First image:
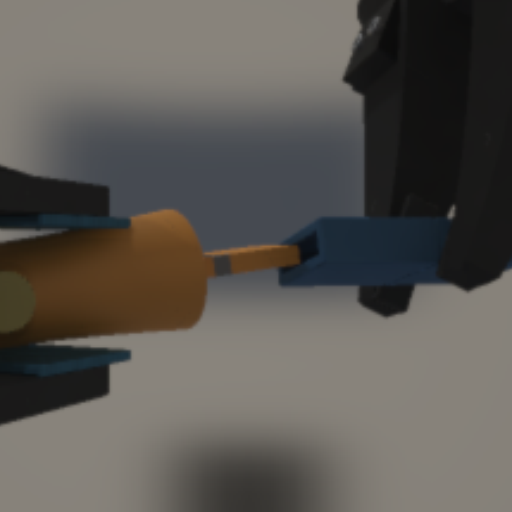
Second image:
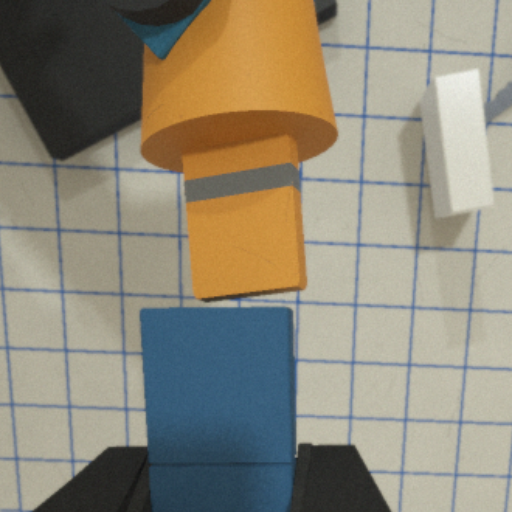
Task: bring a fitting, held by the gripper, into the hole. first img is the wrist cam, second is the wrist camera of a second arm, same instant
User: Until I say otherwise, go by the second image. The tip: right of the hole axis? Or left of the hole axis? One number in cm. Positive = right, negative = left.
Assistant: +0.45

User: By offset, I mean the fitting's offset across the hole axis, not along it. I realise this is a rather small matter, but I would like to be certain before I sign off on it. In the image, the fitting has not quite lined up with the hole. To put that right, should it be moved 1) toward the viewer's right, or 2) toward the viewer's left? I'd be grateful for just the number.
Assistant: 2

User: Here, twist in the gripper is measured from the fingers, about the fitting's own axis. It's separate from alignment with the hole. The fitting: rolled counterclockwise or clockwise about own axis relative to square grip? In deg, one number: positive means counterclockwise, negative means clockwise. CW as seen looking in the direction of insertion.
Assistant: 0

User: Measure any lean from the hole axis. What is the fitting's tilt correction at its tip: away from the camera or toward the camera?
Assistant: The tip needs 9° away from the camera.

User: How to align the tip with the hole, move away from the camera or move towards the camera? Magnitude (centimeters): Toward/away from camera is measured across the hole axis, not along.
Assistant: 0.18 cm away

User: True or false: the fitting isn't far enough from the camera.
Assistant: True

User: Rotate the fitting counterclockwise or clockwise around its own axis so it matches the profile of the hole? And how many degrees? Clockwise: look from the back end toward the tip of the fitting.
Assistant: 13 deg counterclockwise

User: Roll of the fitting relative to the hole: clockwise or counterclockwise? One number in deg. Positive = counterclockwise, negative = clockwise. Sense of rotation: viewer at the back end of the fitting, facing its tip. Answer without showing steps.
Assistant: -13

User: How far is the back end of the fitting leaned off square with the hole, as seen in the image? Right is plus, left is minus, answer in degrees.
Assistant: -2°
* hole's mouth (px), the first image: (298, 253)
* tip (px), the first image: (278, 254)
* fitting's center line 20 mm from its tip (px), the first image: (176, 269)
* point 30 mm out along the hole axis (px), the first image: (131, 254)
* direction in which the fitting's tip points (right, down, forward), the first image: [0.92, -0.13, 0.37]
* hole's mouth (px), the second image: (218, 307)
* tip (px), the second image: (250, 294)
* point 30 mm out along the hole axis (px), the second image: (209, 78)
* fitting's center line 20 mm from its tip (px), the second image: (239, 148)
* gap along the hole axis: 0.17 cm
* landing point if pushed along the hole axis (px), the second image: (250, 307)
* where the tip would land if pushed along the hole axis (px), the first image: (287, 254)
